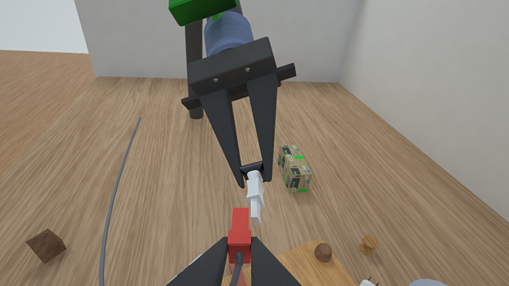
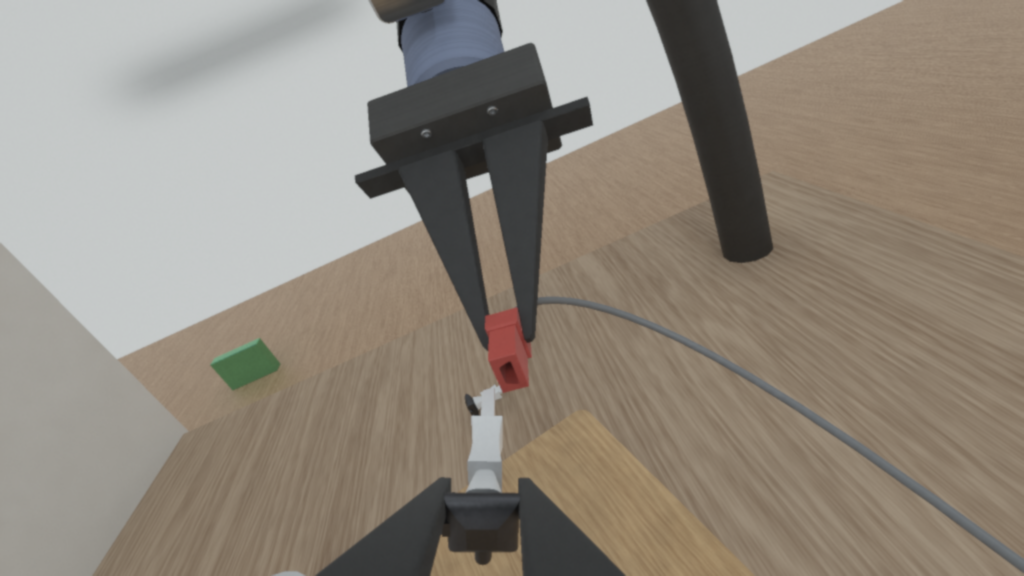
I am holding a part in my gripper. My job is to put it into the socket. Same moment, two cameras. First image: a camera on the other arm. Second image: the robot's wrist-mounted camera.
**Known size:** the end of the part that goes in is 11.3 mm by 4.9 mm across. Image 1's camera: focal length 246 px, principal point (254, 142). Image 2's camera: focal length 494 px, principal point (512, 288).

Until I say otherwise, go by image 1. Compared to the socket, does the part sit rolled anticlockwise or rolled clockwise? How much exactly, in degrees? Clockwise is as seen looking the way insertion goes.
19° clockwise
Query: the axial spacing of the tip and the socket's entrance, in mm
1
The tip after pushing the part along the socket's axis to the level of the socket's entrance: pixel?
(256, 222)
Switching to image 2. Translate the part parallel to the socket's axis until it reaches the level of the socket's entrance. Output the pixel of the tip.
(489, 395)
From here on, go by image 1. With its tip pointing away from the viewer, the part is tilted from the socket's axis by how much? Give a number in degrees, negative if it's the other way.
0
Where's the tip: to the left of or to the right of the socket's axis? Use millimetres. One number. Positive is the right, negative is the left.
11
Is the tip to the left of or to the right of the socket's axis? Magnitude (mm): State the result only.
11 mm right
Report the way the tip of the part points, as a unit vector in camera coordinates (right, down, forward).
[0.01, 0.55, -0.84]
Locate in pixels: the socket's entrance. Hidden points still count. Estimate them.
(241, 215)
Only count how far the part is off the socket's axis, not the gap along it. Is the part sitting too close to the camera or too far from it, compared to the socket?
Too far
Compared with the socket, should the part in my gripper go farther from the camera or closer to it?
It should go closer to the camera.
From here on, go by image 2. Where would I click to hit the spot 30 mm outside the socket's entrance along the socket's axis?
(509, 433)
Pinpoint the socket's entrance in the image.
(508, 374)
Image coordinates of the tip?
(488, 398)
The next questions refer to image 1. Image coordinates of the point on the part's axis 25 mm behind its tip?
(255, 196)
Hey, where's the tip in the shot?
(256, 221)
